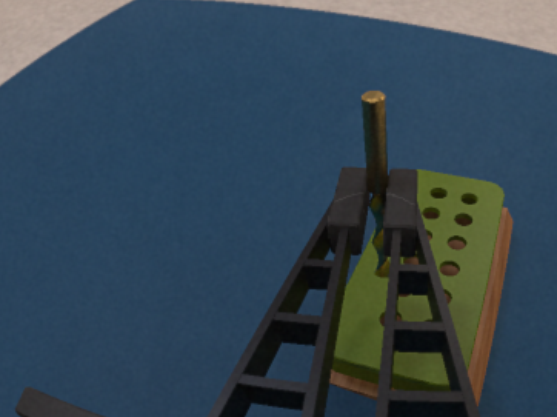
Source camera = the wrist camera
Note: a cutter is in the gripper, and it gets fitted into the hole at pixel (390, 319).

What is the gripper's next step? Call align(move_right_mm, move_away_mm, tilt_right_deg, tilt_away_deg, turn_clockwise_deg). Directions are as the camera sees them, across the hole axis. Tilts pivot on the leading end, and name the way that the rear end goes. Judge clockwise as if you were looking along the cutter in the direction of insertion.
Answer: align(1.9, -8.7, 1, -1, 0)
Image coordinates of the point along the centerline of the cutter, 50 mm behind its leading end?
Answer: (375, 129)
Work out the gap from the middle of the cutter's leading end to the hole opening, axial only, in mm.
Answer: 11.2 mm
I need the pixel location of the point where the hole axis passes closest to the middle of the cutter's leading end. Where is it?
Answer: (390, 297)
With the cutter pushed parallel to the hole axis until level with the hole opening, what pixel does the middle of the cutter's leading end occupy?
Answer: (384, 296)
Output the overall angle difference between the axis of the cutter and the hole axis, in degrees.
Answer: 1 degree
